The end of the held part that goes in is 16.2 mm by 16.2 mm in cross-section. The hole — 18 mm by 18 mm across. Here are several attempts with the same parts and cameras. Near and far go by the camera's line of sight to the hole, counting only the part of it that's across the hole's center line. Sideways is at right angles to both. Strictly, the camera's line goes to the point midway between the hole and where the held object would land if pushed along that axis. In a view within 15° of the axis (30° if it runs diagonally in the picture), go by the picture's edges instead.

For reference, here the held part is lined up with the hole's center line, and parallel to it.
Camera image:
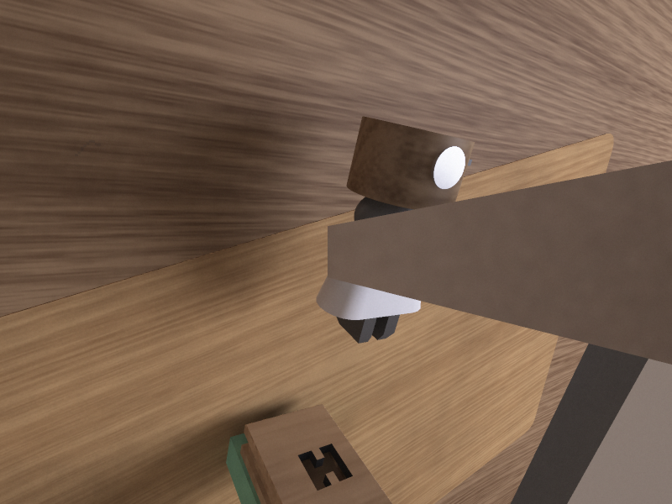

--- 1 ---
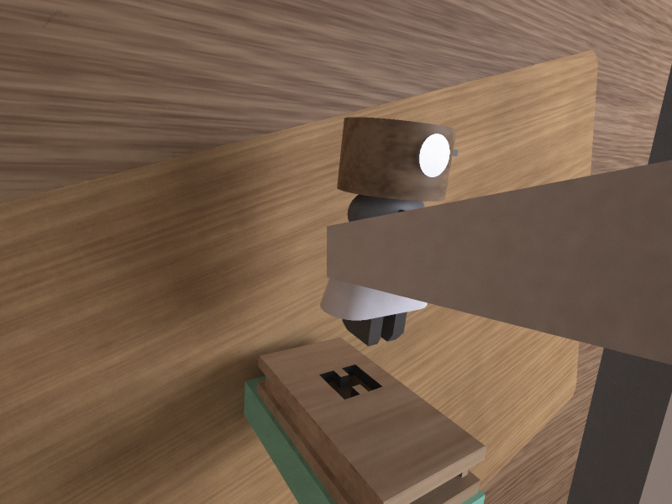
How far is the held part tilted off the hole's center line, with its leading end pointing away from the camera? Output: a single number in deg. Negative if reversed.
1.3
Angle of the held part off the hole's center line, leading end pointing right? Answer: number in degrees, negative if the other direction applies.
-1.6
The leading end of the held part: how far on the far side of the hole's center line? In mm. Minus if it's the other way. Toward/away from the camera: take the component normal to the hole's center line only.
-2.2
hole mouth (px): (350, 380)
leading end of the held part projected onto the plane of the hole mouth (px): (365, 385)
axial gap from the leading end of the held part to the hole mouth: 21.3 mm

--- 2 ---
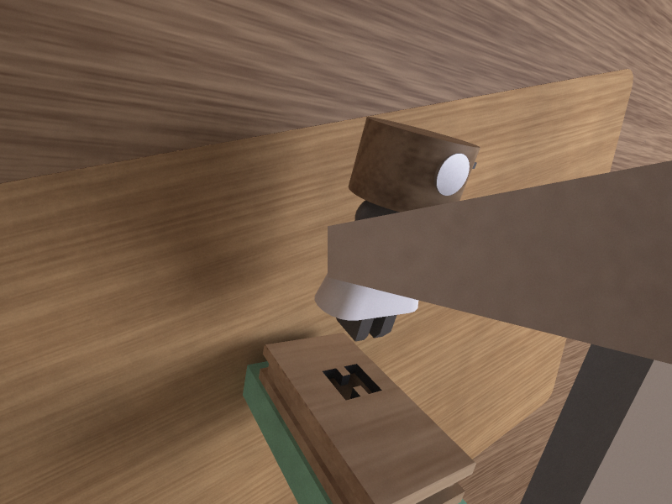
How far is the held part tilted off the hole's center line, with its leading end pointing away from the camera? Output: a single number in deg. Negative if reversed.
4.4
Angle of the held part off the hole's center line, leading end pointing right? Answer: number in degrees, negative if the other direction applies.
-3.4
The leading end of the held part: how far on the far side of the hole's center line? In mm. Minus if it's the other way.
-1.7
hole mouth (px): (351, 380)
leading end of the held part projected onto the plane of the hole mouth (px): (346, 381)
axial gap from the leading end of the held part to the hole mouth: 24.6 mm

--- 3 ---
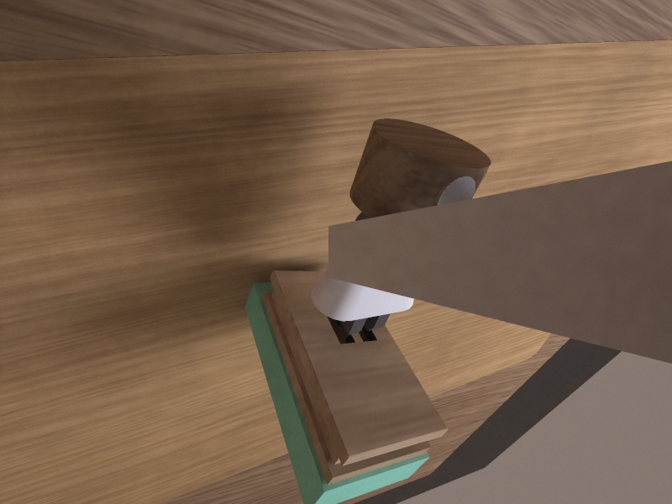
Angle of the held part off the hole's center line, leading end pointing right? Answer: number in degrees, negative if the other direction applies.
4.9
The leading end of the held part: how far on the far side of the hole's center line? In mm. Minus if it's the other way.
-3.7
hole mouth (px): (350, 324)
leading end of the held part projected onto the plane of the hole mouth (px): (348, 330)
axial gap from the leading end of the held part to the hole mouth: 6.5 mm

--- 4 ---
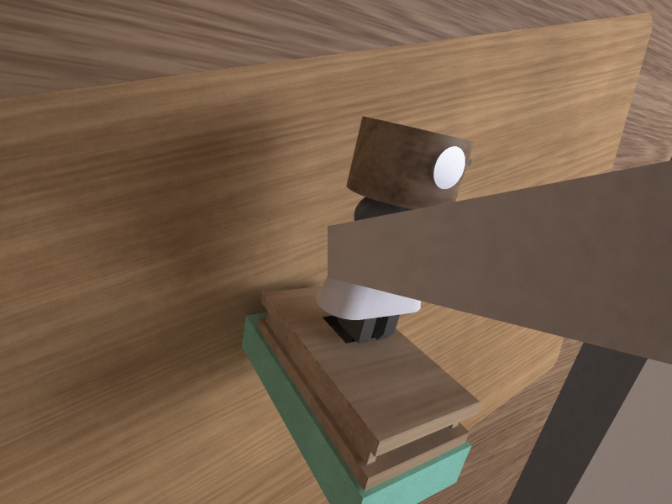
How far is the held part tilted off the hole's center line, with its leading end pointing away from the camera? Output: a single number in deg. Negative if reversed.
-1.5
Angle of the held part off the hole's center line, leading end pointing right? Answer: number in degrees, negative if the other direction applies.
-1.1
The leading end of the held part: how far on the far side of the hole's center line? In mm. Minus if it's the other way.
-4.6
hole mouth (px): (352, 326)
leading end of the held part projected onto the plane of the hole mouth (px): (361, 335)
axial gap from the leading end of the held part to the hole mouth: 1.8 mm

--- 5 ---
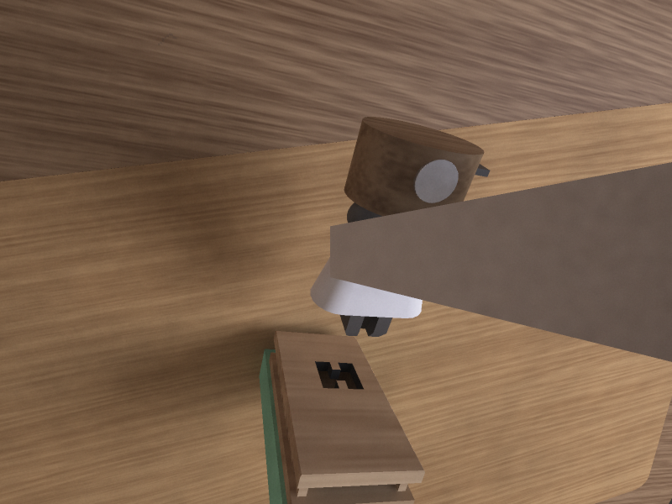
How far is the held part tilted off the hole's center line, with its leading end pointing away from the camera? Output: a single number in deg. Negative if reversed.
11.3
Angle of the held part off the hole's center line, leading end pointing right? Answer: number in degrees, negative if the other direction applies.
-2.7
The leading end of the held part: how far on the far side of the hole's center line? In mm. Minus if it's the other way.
-8.5
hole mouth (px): (338, 374)
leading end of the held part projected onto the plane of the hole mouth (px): (340, 388)
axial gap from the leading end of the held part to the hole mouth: 29.9 mm

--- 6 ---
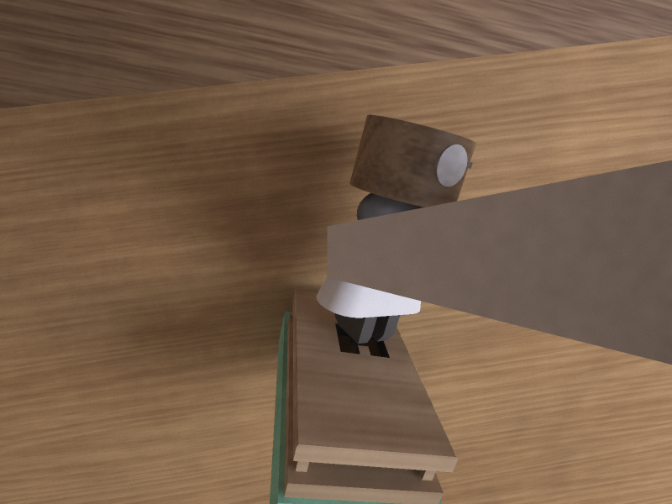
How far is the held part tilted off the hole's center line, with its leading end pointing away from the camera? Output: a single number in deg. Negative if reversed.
-4.3
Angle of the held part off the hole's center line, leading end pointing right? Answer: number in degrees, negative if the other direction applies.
-0.6
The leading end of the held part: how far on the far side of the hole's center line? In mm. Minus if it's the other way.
2.1
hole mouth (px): (361, 339)
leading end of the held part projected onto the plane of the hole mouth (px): (360, 336)
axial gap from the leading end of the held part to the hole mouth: 1.7 mm
